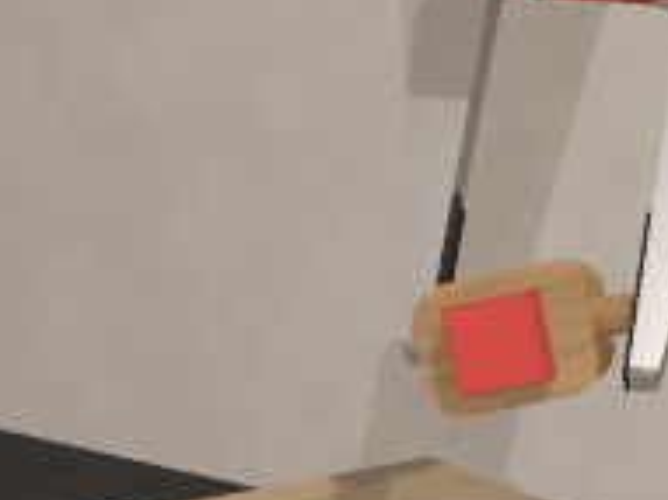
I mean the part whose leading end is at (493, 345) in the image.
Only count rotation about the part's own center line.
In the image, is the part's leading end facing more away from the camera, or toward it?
toward
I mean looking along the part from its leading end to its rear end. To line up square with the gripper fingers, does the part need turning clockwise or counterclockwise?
clockwise
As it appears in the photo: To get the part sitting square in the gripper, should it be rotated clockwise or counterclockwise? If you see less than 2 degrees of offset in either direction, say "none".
clockwise
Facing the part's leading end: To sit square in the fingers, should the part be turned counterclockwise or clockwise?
clockwise
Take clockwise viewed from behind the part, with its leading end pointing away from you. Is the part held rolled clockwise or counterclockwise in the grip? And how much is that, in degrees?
18 degrees clockwise
